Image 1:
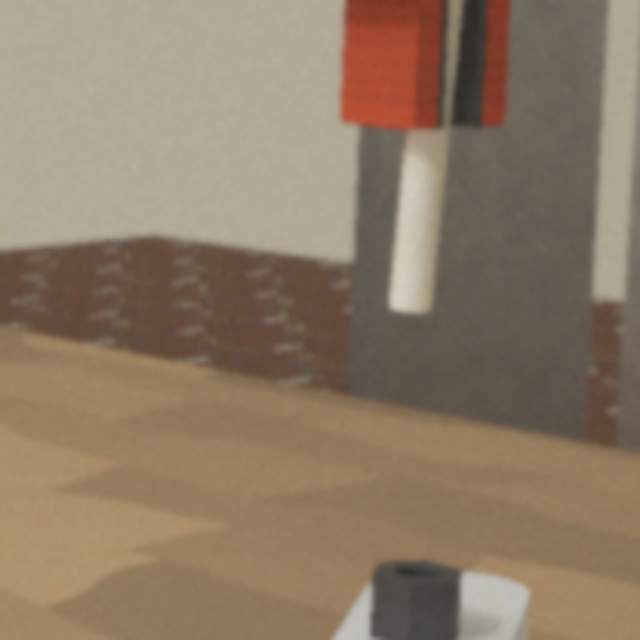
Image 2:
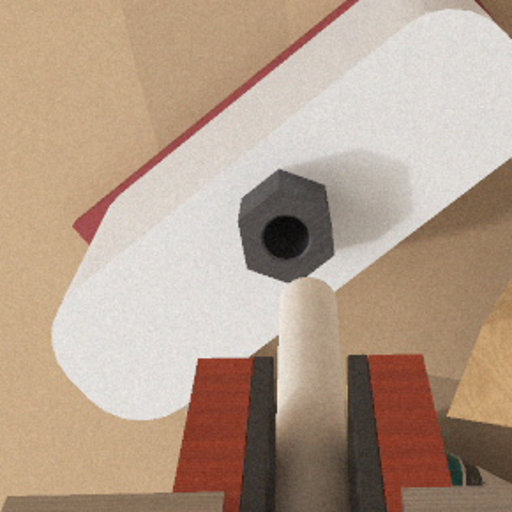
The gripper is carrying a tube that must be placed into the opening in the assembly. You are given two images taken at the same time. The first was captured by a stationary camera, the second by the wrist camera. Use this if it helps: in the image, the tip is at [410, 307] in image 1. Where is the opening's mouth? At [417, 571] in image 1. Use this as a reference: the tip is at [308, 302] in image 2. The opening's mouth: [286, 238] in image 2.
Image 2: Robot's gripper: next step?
Swing the tube's back end 4 deg towards the camera, pivoting on its tip. Move the tube 2.9 mm left and 7.6 mm away from the camera. Then slide it straight in.
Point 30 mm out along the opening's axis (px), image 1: [425, 391]
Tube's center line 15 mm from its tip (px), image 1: [419, 217]
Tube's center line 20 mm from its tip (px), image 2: [310, 395]
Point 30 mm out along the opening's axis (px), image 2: [283, 319]
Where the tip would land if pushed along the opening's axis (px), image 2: [306, 190]
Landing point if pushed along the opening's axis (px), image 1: [399, 558]
